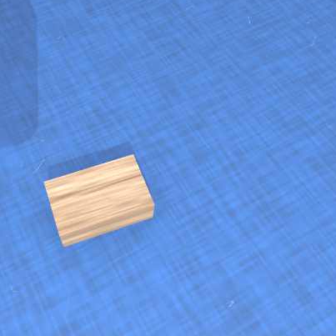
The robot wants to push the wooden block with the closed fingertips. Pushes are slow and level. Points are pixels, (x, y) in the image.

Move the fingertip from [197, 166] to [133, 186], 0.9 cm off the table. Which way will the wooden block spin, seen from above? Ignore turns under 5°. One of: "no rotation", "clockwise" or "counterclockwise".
no rotation
